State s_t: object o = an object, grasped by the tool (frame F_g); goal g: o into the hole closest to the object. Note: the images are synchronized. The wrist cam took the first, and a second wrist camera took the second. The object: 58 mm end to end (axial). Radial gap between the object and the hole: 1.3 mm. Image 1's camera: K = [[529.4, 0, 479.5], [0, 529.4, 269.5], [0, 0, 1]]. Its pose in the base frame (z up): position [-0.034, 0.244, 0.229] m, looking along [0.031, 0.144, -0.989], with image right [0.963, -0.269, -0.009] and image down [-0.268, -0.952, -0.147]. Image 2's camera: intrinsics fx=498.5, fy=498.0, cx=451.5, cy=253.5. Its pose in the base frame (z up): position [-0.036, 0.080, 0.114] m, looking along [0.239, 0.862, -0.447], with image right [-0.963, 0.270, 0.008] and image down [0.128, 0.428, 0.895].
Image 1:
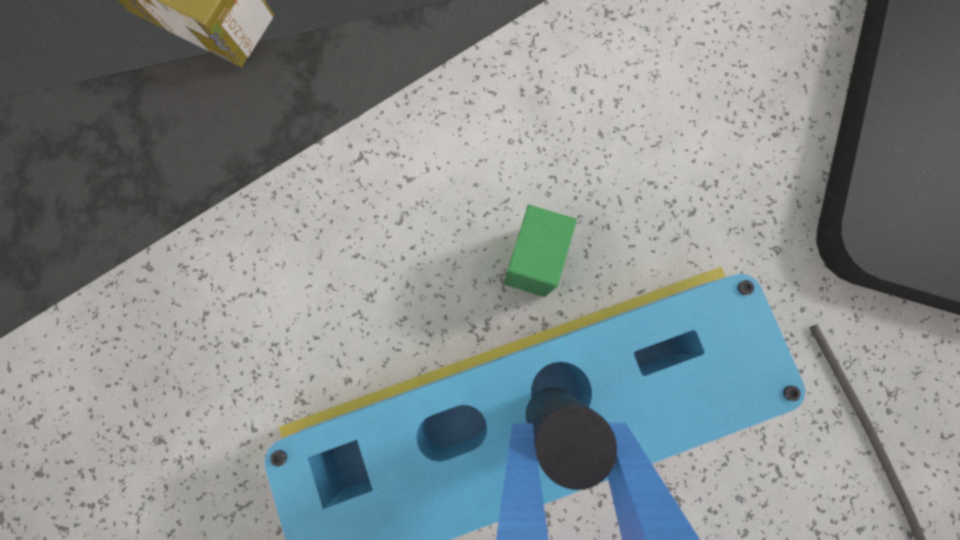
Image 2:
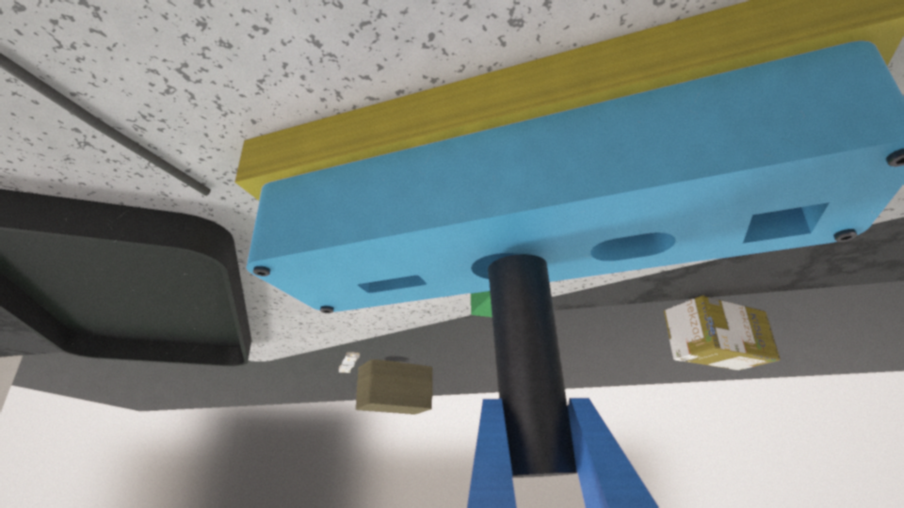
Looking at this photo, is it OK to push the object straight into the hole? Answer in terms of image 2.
Not yet. Swing the object's tail end 2.1 deg to the left, pivoting on its tip. Move the object 4.3 mm to the left and 6.5 mm away from the viewer. Then guide it straight in.
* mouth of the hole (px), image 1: [561, 392]
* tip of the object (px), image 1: [552, 415]
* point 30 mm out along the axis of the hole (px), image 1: [576, 401]
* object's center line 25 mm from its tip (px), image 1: [560, 426]
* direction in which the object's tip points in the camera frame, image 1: [0.05, 0.15, 0.99]
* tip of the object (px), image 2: [517, 267]
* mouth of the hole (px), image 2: [503, 267]
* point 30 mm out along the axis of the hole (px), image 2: [508, 360]
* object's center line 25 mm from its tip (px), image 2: [526, 348]
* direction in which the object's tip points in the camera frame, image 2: [-0.05, -0.89, 0.45]
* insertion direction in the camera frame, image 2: [-0.01, -0.89, 0.45]
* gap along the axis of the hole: 3.3 mm
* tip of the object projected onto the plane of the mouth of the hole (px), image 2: [516, 257]
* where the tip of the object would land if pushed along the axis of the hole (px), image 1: [551, 414]
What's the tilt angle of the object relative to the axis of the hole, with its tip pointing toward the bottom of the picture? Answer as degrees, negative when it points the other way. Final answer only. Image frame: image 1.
+0.1
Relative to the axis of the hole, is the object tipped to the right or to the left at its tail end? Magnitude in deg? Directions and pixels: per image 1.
2.2 deg left
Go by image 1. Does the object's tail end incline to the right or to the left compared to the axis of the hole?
left
